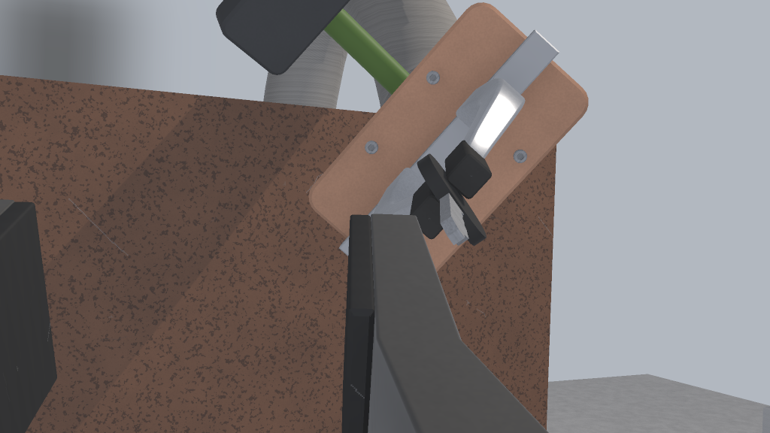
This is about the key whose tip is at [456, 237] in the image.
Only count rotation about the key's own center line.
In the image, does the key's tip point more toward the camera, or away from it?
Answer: toward
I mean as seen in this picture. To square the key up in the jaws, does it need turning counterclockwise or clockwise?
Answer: counterclockwise
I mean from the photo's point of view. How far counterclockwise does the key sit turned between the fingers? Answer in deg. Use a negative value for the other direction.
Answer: -13
